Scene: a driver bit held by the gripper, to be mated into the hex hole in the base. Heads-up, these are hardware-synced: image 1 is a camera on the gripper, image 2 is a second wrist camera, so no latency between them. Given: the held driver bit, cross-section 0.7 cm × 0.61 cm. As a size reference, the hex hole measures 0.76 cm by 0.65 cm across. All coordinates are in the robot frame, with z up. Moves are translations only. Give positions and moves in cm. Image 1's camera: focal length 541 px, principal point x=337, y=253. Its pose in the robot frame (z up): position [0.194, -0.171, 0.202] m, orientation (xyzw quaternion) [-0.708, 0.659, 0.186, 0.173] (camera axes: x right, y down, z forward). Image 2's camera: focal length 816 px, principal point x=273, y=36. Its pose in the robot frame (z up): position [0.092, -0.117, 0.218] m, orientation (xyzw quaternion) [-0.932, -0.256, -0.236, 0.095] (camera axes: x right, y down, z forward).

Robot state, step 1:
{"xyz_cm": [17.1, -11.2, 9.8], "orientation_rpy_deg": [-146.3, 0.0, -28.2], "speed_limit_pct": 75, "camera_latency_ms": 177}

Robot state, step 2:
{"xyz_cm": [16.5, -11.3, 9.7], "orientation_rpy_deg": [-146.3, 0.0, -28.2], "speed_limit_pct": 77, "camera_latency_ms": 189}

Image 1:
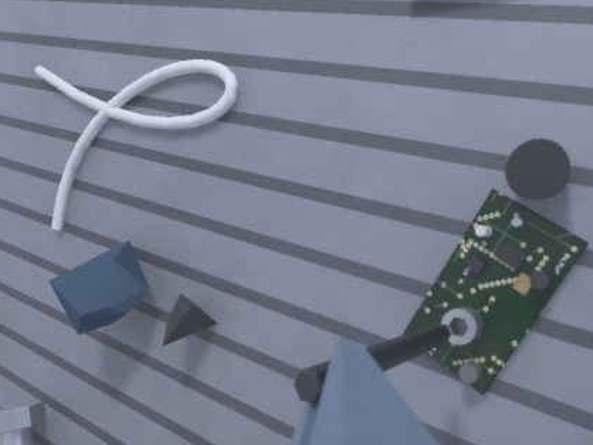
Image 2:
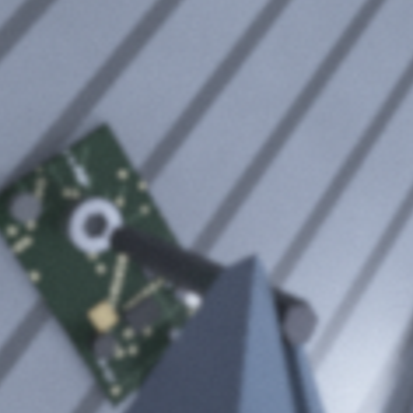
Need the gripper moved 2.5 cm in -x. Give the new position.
[14.0, -11.3, 9.7]
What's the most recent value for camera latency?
189 ms
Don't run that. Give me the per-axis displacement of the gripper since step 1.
[-0.6, -0.1, -0.1]
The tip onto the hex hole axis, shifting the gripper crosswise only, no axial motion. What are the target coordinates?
[16.5, -11.3, 9.7]
